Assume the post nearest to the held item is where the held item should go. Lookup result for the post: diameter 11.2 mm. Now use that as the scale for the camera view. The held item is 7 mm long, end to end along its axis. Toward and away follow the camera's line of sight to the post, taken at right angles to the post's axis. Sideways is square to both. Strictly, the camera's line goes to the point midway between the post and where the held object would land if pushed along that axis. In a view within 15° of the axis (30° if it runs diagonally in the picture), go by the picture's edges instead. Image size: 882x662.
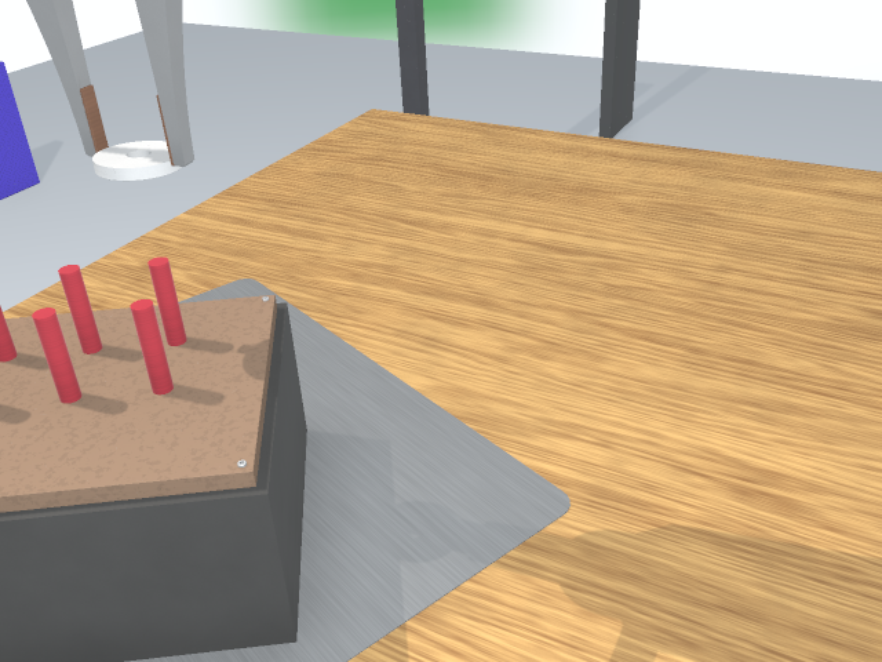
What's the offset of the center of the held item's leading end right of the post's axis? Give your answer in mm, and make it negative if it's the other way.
2.5
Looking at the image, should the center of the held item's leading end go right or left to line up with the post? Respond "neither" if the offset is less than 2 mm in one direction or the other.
Left
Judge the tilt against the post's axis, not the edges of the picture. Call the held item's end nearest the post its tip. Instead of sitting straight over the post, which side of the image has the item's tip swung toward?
Left
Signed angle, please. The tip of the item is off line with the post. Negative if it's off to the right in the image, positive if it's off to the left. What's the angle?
3°
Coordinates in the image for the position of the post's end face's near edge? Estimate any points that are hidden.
(159, 265)
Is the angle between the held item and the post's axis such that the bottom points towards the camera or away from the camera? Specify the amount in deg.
Towards, 1 degree
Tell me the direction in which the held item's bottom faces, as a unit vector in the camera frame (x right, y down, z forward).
[0.01, 0.87, 0.49]
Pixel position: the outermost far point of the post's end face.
(157, 257)
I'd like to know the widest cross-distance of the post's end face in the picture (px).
21 px
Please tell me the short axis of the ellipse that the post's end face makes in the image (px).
9 px
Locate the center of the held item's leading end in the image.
(140, 166)
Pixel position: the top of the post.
(158, 261)
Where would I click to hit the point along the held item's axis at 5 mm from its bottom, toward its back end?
(139, 156)
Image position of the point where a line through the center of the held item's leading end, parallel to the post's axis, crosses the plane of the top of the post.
(163, 262)
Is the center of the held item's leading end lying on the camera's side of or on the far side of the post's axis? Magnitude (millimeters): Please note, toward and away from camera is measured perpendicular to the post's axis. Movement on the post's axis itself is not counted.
Camera's side, 2.1 mm
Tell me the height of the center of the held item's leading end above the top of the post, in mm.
55.5 mm
